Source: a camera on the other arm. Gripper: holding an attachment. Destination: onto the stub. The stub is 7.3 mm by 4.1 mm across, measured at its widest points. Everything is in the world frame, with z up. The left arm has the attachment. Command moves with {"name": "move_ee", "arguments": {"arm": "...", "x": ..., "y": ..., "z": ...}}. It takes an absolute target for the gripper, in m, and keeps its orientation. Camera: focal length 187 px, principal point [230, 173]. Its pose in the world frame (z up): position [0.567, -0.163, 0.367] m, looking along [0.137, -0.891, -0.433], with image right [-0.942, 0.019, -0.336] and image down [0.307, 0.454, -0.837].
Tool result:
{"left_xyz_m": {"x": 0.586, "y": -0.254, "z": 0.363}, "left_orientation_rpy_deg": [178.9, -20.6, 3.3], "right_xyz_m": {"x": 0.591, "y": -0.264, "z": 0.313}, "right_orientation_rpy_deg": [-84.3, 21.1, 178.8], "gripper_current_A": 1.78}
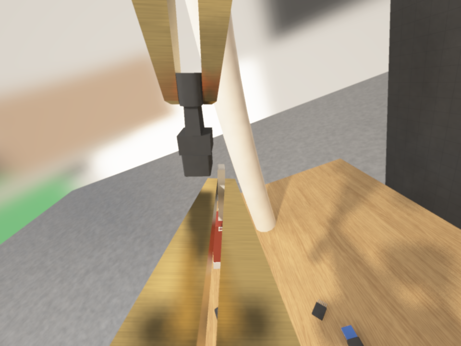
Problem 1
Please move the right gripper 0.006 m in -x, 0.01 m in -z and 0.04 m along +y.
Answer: {"name": "move_ee", "arguments": {"arm": "right", "x": 0.585, "y": -0.224, "z": 0.303}}
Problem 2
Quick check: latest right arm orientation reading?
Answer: [-84.3, 21.1, 178.8]
